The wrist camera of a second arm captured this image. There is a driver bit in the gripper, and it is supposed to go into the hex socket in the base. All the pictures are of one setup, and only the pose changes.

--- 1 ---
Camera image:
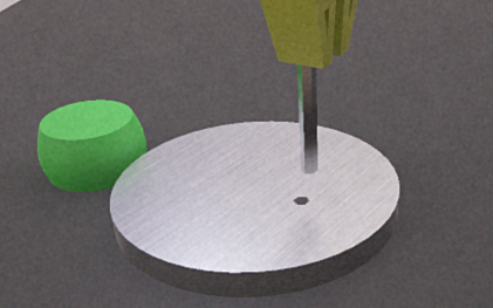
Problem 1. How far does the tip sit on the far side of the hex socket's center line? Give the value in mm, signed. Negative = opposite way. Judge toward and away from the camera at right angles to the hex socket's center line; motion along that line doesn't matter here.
-2

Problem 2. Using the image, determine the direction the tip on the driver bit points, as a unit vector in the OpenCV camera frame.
[0.04, 0.82, 0.57]

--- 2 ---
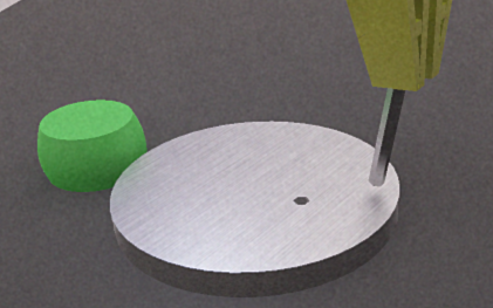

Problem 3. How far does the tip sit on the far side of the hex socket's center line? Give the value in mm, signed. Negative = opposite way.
6

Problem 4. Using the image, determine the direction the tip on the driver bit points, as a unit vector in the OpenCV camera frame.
[-0.10, 0.78, 0.61]

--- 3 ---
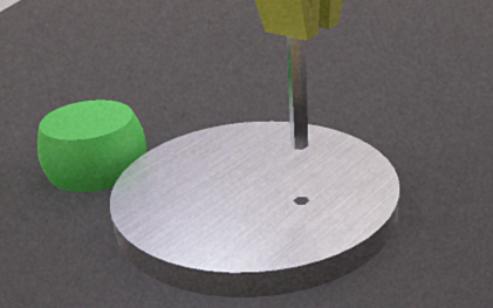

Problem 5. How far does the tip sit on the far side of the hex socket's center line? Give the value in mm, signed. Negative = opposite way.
0

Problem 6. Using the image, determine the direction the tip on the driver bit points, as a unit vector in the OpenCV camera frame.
[0.04, 0.82, 0.57]

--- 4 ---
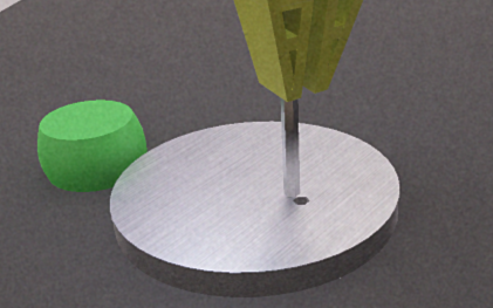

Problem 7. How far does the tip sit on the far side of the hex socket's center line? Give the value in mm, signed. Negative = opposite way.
2

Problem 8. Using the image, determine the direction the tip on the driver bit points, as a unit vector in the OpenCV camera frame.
[0.03, 0.85, 0.53]

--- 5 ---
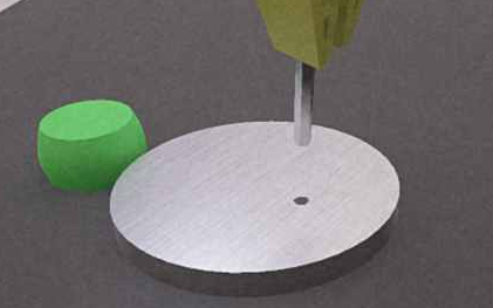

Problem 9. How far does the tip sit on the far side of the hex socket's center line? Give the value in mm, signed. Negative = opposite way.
-2

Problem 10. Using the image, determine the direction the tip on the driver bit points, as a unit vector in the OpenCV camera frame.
[-0.01, 0.59, 0.80]

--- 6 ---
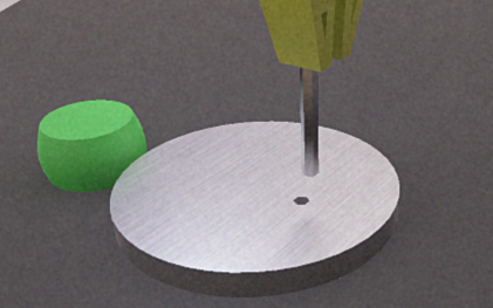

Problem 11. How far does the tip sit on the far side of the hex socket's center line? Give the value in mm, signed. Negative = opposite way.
-2

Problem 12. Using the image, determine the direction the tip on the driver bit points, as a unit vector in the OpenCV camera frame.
[0.03, 0.83, 0.56]

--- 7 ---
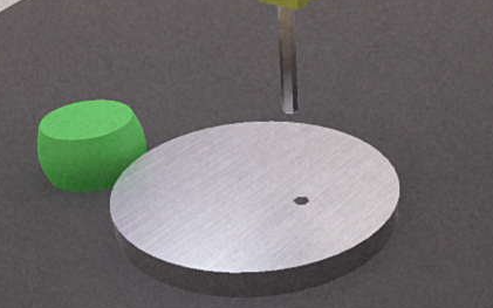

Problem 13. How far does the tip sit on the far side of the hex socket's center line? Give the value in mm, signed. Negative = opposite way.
22

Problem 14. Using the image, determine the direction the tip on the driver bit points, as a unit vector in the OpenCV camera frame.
[0.04, 0.82, 0.57]

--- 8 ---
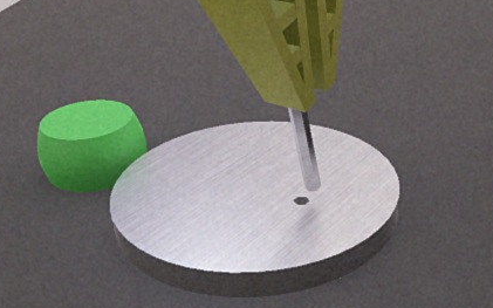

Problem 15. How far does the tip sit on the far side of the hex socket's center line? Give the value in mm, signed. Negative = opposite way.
1

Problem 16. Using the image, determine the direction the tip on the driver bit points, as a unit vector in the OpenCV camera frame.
[0.18, 0.69, 0.70]
